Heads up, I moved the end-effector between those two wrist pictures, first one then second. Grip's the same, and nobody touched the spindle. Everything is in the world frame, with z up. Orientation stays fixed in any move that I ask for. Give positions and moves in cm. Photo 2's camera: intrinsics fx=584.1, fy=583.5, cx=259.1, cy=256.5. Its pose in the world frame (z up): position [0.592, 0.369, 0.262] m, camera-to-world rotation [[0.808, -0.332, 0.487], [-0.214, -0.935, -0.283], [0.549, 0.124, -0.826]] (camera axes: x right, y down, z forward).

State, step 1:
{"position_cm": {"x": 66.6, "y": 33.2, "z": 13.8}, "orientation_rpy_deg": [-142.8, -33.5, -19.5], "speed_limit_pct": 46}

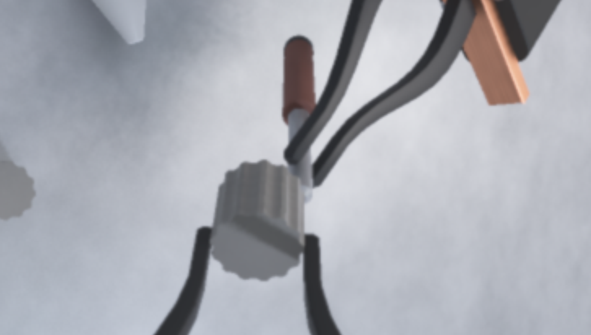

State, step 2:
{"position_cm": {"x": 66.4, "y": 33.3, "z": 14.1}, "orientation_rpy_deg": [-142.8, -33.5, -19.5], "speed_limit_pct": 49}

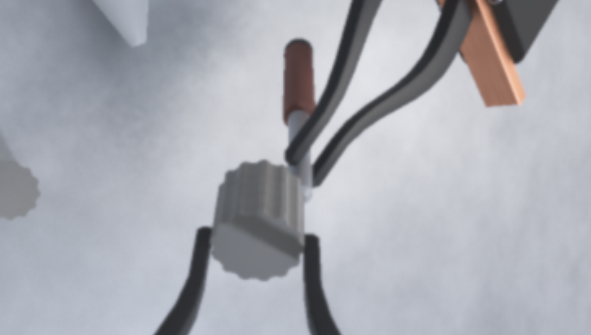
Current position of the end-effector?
{"x": 66.4, "y": 33.3, "z": 14.1}
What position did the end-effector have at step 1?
{"x": 66.6, "y": 33.2, "z": 13.8}
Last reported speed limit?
49%
